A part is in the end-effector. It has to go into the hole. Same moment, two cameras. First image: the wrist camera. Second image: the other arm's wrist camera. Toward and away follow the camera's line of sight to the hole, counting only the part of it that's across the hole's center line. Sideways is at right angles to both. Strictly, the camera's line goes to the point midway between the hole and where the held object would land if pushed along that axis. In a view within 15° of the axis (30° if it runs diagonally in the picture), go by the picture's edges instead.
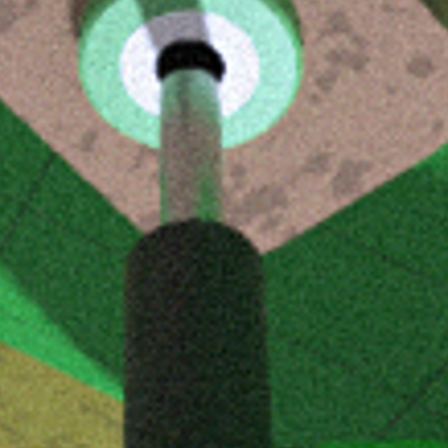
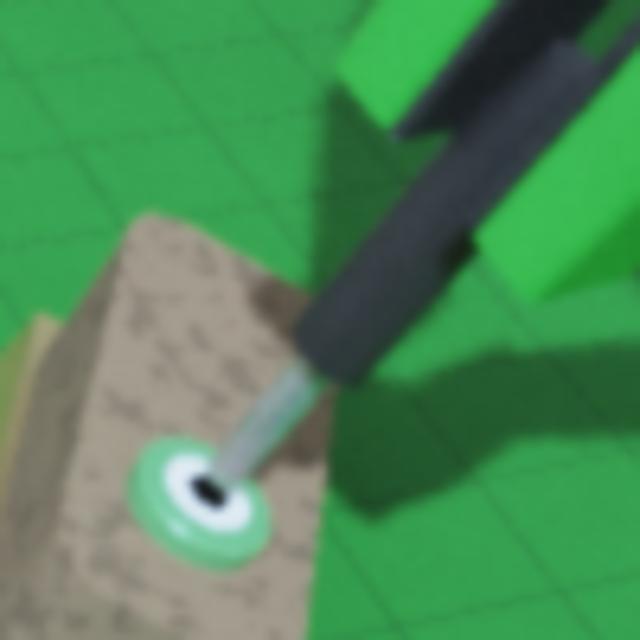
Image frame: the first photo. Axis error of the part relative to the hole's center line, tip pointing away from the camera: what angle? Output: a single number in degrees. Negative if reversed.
0
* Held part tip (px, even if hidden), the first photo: (189, 89)
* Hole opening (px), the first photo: (189, 67)
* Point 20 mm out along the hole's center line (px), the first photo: (182, 269)
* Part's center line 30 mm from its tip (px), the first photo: (197, 411)
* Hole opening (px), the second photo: (207, 492)
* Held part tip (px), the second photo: (220, 477)
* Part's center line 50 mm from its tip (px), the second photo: (558, 88)
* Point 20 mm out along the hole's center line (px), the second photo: (322, 348)
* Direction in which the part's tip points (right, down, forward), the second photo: [-0.48, 0.54, 0.69]
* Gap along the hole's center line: 2.3 mm
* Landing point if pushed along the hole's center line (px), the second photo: (208, 493)
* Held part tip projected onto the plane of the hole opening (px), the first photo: (190, 67)
